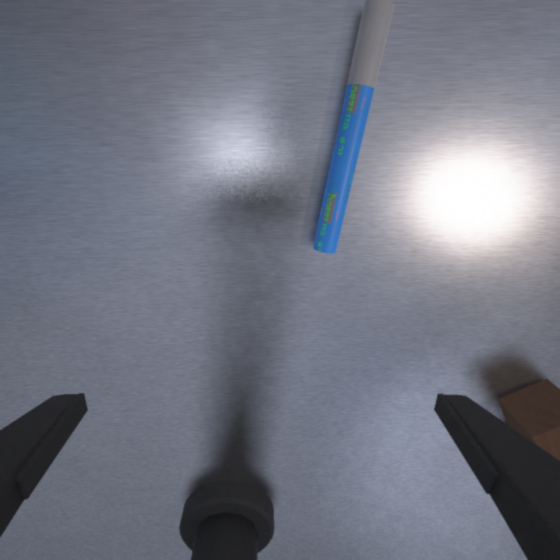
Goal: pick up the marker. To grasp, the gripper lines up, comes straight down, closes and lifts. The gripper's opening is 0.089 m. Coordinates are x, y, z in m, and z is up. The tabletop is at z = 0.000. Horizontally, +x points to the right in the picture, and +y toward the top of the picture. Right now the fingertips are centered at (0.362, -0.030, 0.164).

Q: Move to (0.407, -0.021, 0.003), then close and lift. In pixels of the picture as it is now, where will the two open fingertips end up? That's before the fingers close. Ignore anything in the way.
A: (266, 223) and (395, 226)

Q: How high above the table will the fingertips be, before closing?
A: 0.003 m

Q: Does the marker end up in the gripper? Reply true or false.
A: true
